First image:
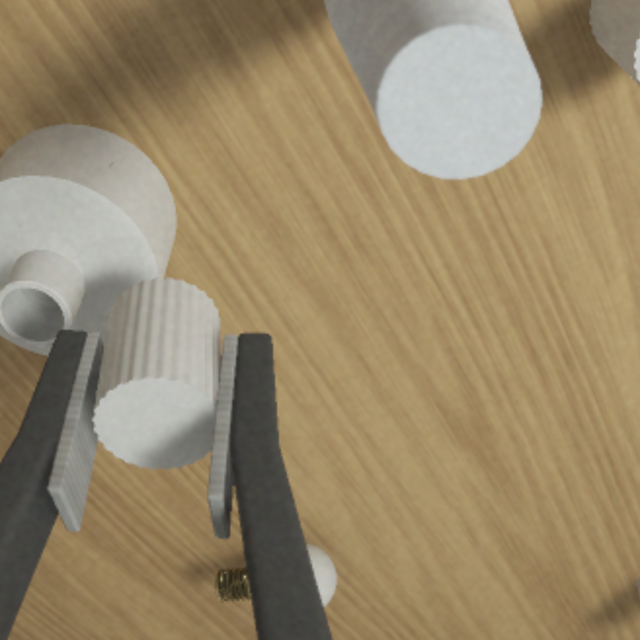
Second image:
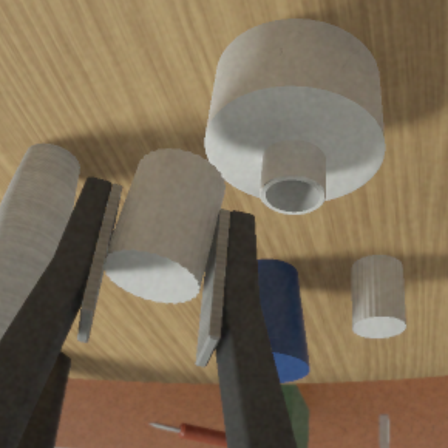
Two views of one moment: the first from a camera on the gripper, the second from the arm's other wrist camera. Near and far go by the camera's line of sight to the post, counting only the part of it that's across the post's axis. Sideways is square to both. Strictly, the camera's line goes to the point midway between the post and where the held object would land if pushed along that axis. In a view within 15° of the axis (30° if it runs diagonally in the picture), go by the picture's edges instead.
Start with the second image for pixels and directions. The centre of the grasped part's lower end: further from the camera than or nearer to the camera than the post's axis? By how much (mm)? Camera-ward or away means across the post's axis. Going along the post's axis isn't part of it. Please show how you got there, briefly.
The second image: leading end at (181, 179), post at (292, 196)
The first image: leading end at (164, 323), post at (32, 315)
Let g be the gap along the axis, d the offset away from the second image's camera, and s the offset to the right in the second image
s ≈ -27.7 mm
In the second image it looks -2.9 mm out along the axis: 0.81 g + 0.58 d + 0.06 s = -2.9
In the first image it looks -9.5 mm out along the axis: 0.67 g - 0.56 d + 0.5 s = -9.5
Solving: g = 2.2 mm, d = -5.2 mm
Final answer: nearer, 5.2 mm
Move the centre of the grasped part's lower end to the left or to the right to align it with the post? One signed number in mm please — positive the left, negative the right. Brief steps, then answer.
Leading end at (181, 179), post at (292, 196)
Gap along the axis ≈ 2.3 mm
Pushed straight on, it lands at (182, 171)
Its miss has a component of 112.1 px to the left
Scale that way ≈ 4.04 px/mm
Offset = 112.1 / 4.04 = 27.7 mm
Final answer: -27.7
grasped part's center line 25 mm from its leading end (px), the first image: (158, 412)
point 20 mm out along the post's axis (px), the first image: (3, 380)
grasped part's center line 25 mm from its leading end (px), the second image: (154, 265)
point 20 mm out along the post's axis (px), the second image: (289, 265)
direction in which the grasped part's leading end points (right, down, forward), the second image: [0.15, -0.71, 0.69]
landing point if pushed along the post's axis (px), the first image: (166, 316)
